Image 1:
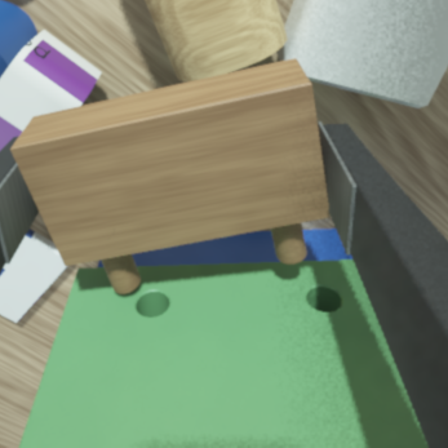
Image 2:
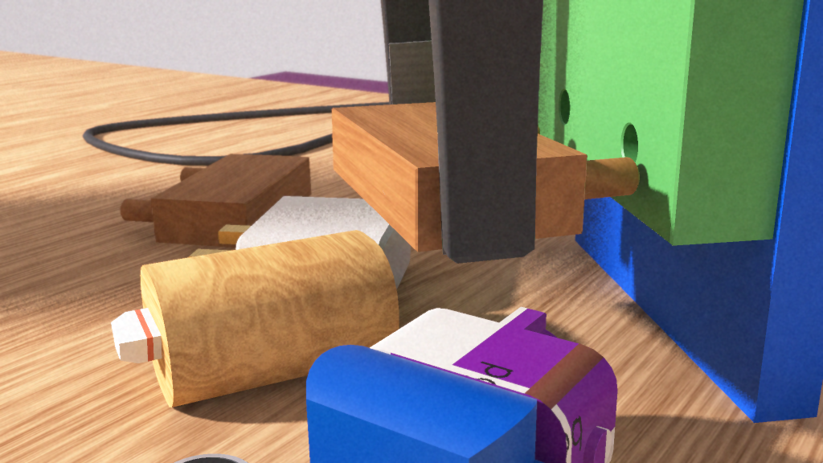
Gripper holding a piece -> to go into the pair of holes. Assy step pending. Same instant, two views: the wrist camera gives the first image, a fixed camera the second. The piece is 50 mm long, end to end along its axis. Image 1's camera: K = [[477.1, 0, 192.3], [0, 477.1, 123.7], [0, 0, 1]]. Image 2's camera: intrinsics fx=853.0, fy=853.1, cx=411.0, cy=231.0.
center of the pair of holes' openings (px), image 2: (593, 124)
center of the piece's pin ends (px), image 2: (577, 152)
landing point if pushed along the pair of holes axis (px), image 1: (208, 287)
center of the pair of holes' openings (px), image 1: (237, 300)

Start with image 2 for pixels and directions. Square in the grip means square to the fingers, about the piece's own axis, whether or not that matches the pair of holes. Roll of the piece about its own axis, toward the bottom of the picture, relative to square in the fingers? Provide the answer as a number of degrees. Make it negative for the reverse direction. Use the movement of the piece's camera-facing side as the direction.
-1
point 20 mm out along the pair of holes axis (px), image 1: (236, 238)

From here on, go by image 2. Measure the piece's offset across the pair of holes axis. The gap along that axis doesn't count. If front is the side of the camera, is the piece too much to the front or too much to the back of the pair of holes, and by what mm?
Too much to the front, 6.1 mm.

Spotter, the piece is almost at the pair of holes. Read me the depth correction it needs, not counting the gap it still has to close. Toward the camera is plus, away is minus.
-6.1 mm

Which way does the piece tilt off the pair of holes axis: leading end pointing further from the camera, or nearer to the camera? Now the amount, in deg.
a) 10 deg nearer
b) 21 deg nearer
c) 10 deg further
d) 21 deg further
c

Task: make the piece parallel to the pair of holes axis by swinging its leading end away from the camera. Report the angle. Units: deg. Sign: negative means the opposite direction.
-10

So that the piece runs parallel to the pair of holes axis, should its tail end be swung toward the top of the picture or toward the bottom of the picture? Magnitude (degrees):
up, 1 deg
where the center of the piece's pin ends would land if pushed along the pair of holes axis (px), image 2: (603, 151)
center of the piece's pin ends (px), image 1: (207, 269)
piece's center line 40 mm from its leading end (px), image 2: (410, 166)

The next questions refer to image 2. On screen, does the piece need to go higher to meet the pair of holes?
Yes
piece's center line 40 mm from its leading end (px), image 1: (169, 139)
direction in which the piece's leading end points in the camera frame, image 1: [0.23, 0.87, 0.43]

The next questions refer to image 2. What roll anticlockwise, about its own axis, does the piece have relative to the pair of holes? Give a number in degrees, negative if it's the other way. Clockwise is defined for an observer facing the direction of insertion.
1

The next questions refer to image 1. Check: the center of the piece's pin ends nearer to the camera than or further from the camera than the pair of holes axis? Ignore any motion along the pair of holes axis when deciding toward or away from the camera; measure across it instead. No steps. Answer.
further
